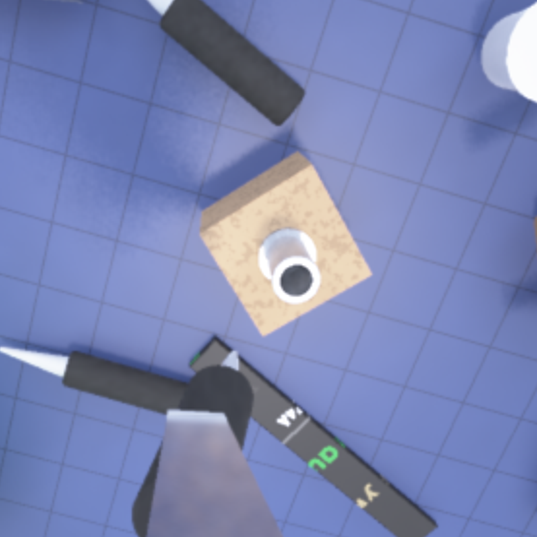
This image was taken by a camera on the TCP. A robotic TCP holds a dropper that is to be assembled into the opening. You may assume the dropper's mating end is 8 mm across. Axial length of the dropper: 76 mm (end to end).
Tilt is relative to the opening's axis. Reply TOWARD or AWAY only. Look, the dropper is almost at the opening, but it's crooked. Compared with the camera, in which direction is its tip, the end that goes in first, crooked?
AWAY
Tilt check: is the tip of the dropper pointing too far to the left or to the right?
right
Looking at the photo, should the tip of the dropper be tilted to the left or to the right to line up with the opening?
To the left.
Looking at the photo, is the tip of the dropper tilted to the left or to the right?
To the right.
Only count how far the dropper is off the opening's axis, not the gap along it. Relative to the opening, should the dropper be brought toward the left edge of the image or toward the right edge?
It should be brought toward the right edge.
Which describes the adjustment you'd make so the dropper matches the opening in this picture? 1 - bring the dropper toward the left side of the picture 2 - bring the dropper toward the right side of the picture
2
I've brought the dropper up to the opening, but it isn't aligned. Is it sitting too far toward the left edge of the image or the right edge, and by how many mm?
The left edge, 19.2 mm
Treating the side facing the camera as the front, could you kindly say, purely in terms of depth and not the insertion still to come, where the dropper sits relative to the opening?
Behind it
